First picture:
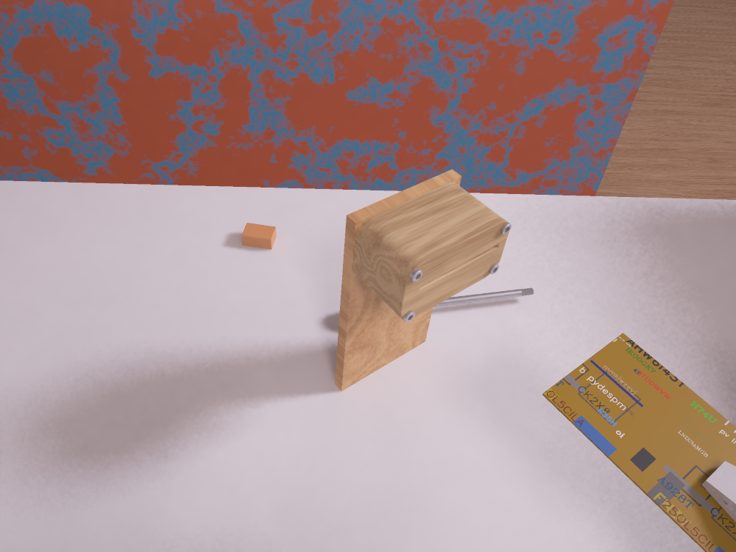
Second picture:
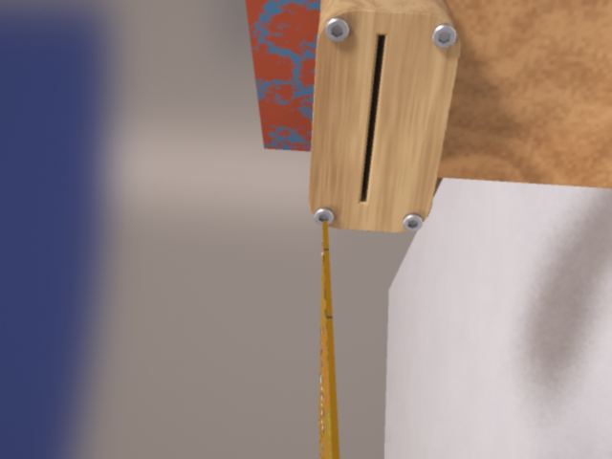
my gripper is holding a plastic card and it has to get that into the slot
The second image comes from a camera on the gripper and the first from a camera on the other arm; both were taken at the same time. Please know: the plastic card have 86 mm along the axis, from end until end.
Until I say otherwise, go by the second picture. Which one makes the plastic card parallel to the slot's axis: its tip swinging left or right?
Right

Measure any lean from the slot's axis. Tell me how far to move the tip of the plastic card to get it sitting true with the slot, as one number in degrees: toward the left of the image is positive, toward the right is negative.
-3°

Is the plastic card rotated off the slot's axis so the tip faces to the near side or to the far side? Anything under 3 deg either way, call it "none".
none

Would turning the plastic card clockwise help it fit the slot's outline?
Yes.

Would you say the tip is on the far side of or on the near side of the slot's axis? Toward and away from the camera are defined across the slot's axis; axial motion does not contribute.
Far side

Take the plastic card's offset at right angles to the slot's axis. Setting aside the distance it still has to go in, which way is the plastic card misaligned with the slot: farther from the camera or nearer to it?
Farther
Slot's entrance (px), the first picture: [460, 266]
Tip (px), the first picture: [584, 362]
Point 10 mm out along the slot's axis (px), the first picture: [474, 277]
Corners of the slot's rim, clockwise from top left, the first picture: [421, 285], [497, 245], [496, 247], [421, 288]
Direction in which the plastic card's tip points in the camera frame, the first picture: [-0.61, -0.63, 0.48]
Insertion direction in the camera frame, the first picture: [-0.62, -0.59, 0.52]
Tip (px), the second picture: [322, 328]
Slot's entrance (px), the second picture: [372, 126]
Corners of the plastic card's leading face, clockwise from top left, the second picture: [322, 226], [327, 226], [322, 409], [318, 409]
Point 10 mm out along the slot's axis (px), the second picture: [372, 141]
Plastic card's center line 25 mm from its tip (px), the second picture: [325, 428]
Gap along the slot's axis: 80.8 mm
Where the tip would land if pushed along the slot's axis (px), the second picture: [331, 145]
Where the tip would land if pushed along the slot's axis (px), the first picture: [454, 254]
